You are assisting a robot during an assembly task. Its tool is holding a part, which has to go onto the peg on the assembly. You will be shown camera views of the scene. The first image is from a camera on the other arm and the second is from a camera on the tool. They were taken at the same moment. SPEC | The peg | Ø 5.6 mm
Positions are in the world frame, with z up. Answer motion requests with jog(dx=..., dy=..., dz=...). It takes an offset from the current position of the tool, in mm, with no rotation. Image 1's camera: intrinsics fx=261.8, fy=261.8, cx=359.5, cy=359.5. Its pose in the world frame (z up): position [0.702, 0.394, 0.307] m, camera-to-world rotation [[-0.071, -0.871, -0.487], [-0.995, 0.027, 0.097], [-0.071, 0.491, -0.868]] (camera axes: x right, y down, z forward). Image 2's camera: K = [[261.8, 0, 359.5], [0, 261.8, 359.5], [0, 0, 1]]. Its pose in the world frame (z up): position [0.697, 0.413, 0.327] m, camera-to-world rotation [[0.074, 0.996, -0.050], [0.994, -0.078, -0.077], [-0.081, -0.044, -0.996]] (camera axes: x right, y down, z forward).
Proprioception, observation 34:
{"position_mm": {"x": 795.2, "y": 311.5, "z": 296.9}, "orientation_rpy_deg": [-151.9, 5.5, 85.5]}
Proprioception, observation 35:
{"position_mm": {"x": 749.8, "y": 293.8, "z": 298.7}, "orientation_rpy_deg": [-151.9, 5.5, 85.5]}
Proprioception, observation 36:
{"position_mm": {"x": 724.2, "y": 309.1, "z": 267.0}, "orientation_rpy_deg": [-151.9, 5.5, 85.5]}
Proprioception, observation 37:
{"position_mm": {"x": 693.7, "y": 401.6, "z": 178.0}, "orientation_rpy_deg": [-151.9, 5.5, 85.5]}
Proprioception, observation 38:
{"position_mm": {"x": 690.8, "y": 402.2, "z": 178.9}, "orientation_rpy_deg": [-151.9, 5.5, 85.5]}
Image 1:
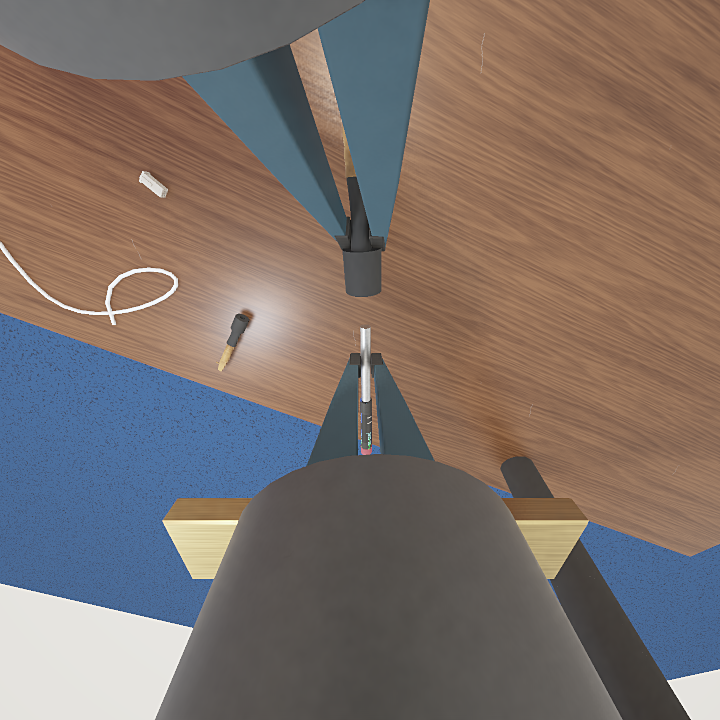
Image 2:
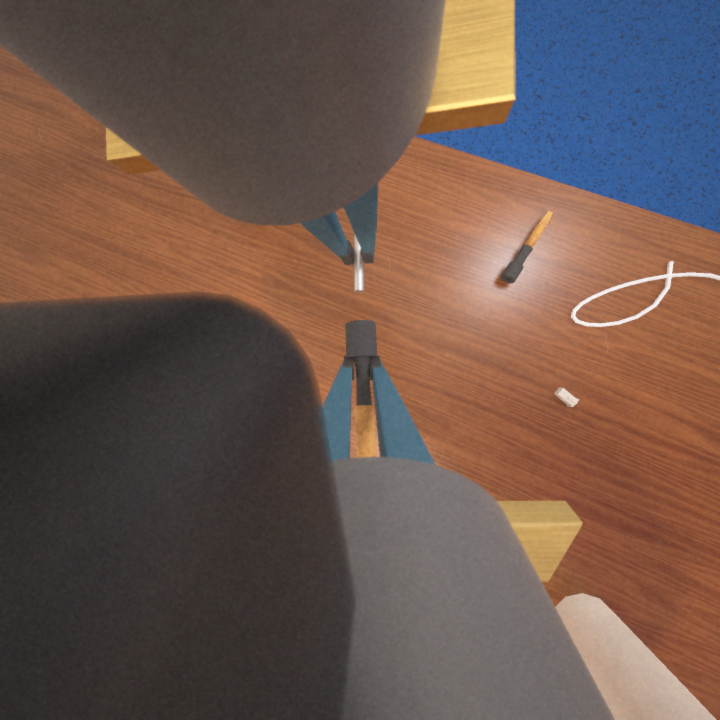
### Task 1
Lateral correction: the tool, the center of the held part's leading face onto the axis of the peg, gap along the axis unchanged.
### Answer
jog(dx=0.0, dy=-0.6, dz=-2.0)
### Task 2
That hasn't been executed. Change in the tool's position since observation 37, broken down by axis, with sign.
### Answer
{"x": -2.9, "y": 0.6, "z": 0.9}
